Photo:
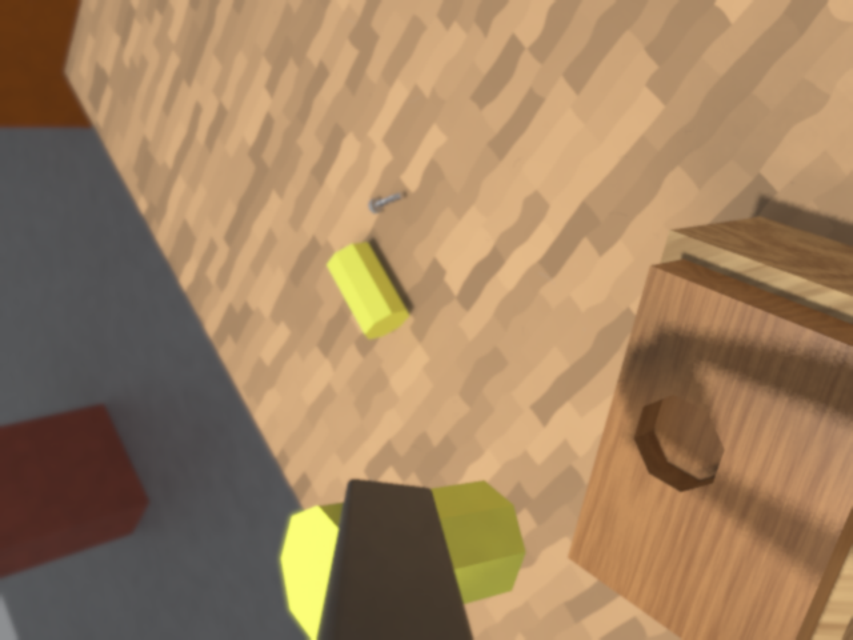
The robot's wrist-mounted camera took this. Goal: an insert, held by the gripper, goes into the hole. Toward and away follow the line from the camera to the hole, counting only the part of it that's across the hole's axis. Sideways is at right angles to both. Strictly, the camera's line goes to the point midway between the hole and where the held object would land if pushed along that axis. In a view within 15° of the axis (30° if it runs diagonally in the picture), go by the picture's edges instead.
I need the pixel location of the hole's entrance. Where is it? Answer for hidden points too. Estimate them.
(677, 443)
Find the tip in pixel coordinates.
(483, 538)
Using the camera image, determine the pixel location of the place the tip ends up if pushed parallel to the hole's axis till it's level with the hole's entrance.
(671, 446)
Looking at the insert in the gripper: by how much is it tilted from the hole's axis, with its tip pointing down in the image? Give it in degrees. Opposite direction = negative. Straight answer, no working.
10
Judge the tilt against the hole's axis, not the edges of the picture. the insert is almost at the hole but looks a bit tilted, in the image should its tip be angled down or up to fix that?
its tip should be angled up.
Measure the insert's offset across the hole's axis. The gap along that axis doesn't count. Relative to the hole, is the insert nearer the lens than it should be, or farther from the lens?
Farther
